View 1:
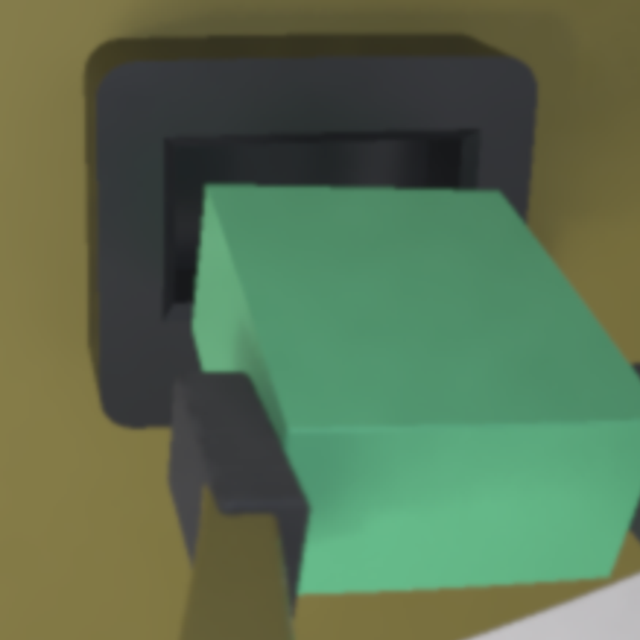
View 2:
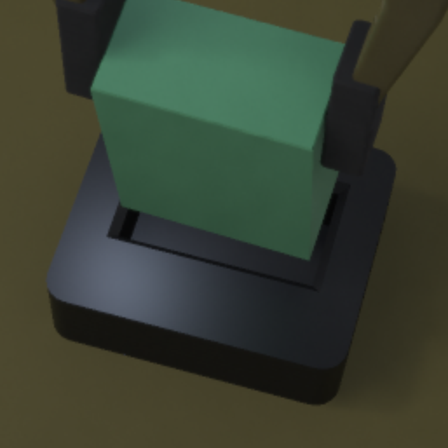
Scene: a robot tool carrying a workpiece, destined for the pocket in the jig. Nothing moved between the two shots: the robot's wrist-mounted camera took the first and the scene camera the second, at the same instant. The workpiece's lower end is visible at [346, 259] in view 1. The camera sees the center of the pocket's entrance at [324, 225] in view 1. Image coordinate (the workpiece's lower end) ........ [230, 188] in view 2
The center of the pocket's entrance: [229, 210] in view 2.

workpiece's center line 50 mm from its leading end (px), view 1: [458, 494]
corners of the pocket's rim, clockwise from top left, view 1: [177, 150], [467, 142], [455, 294], [176, 308]
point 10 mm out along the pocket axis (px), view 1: [343, 249]
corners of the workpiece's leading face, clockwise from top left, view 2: [155, 117], [339, 169], [309, 261], [121, 206]
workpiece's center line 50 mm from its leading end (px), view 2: [220, 74]
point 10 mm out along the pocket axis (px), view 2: [231, 185]
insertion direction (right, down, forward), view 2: [0.00, 0.45, 0.89]
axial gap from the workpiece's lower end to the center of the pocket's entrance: 11.0 mm
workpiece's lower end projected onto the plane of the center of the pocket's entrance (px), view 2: [229, 214]
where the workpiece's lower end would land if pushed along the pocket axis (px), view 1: [325, 232]
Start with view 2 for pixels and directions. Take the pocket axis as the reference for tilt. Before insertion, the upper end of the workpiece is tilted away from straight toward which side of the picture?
Left
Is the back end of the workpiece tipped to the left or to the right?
left
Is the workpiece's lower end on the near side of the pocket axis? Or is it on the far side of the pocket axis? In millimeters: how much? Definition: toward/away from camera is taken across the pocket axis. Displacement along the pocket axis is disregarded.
near side, 1.1 mm
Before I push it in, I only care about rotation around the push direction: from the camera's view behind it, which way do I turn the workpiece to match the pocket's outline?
Counterclockwise
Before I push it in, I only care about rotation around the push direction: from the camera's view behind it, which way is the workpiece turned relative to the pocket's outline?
Clockwise
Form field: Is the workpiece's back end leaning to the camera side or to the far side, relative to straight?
The back end leans 8° to the camera side.
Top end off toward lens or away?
toward
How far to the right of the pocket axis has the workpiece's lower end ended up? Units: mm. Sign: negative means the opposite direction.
0.0
